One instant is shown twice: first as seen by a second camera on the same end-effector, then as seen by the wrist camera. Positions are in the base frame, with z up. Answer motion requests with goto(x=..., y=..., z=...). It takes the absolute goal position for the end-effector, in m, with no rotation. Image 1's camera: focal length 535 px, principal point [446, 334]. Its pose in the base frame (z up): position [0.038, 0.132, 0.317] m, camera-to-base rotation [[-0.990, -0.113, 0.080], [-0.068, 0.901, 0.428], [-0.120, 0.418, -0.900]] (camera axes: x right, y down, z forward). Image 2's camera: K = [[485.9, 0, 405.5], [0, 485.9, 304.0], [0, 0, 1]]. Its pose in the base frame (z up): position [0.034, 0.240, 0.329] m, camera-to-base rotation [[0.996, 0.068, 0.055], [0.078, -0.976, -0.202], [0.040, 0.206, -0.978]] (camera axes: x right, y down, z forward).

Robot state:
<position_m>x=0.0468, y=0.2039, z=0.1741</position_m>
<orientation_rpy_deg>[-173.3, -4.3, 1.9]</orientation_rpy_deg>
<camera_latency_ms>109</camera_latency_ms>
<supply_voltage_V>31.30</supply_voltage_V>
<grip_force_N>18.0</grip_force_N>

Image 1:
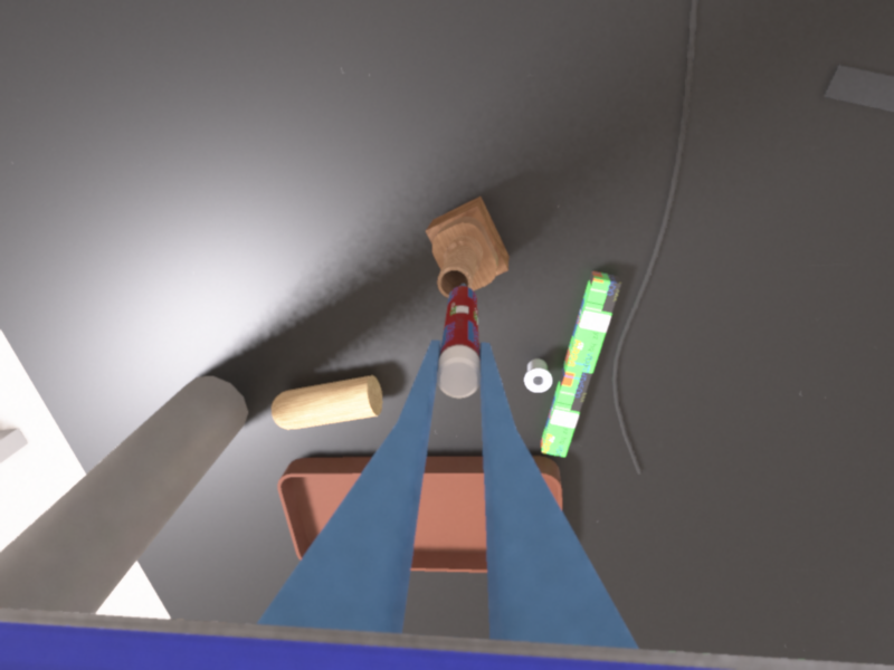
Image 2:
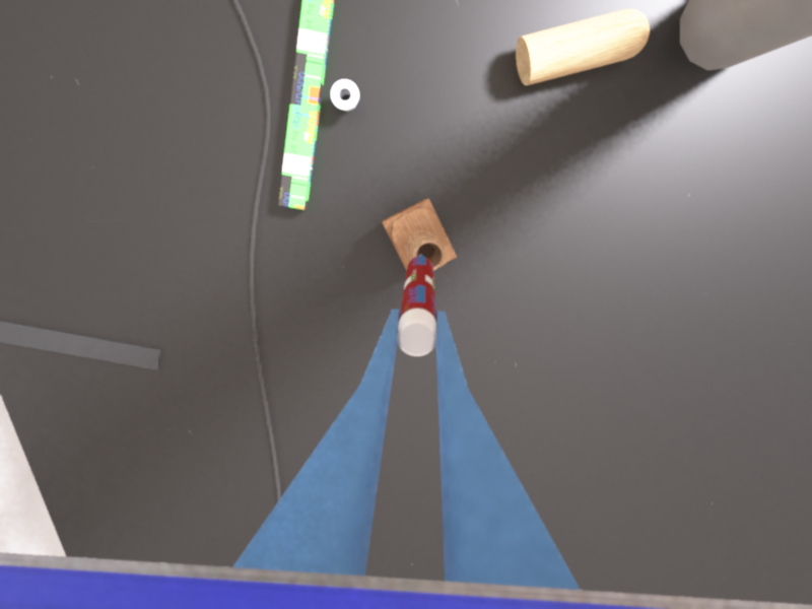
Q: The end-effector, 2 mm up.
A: goto(x=0.0468, y=0.2039, z=0.1761)
